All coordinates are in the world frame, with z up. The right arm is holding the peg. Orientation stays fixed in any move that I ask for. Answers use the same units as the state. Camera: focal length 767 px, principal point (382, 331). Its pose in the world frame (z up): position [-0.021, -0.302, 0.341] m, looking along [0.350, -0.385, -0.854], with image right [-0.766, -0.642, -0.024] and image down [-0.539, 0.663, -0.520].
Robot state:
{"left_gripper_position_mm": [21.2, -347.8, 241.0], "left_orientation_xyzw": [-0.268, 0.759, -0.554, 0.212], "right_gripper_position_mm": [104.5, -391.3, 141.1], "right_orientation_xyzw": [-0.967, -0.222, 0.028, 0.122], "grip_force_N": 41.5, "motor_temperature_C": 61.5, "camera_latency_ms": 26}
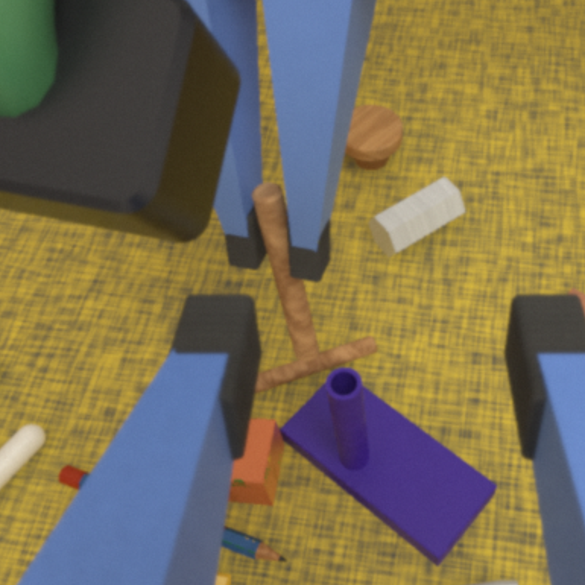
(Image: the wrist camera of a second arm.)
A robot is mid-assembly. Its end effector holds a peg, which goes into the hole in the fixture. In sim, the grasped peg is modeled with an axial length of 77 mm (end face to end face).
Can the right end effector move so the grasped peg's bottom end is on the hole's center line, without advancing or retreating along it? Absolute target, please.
[88.7, -393.1, 141.1]
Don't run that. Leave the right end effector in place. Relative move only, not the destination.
[0.0, 0.0, 0.0]
